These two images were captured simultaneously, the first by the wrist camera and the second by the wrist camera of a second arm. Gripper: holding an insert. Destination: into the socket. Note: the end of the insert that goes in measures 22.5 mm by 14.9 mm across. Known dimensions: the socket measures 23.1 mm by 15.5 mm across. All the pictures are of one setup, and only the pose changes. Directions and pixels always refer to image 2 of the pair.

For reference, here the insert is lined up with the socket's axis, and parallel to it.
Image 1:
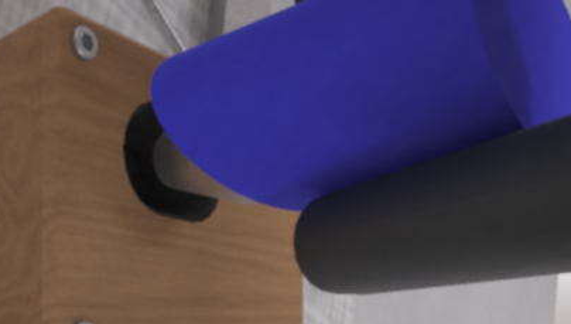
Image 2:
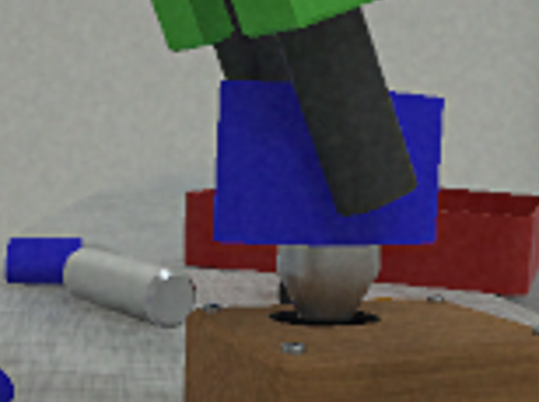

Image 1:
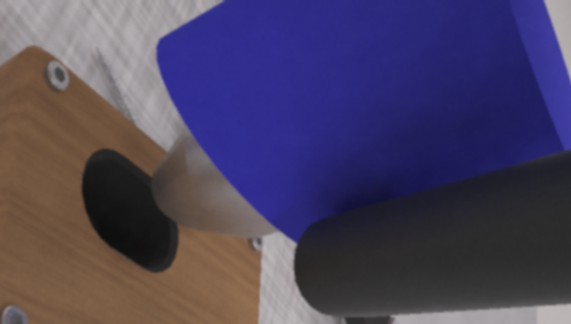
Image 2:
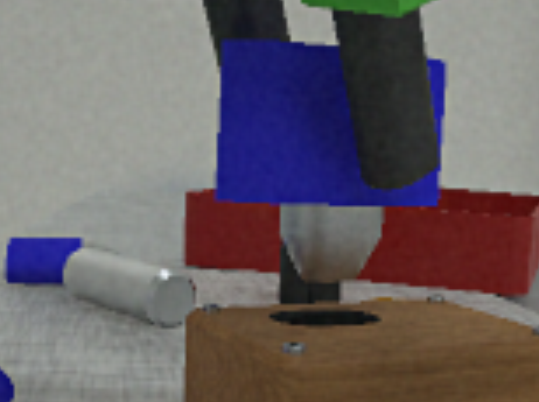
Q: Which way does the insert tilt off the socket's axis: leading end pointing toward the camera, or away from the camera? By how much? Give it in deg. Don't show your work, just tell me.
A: 0°
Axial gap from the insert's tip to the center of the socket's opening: 8.2 mm

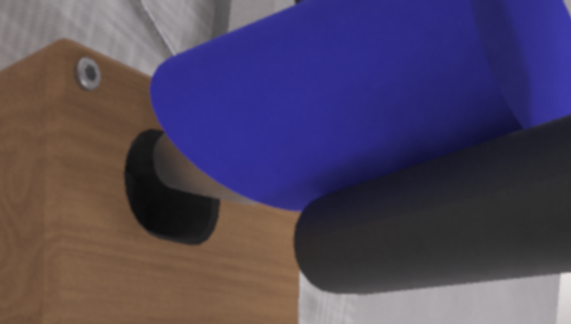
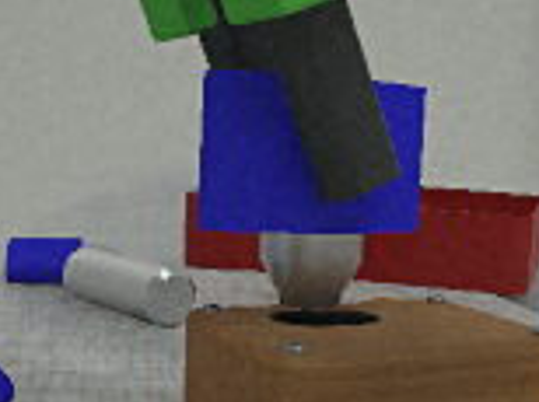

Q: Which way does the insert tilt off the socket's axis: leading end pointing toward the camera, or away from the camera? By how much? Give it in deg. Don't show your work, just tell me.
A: 0°
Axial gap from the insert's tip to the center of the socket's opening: 2.3 mm

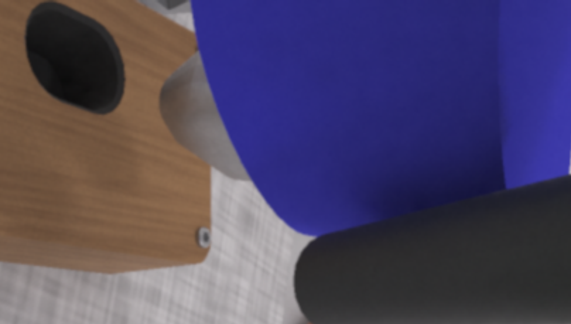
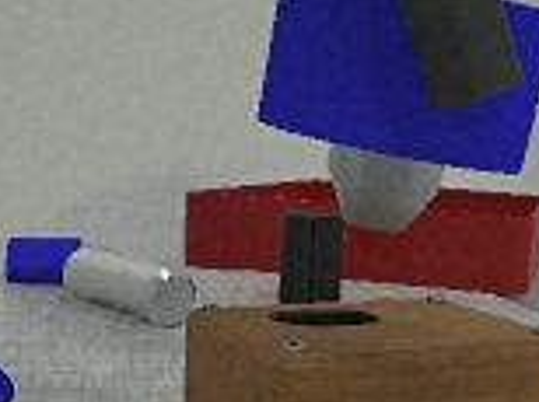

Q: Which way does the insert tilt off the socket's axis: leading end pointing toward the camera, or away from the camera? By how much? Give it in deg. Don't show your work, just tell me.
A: Away, 13°
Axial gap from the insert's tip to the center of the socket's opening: 21.7 mm
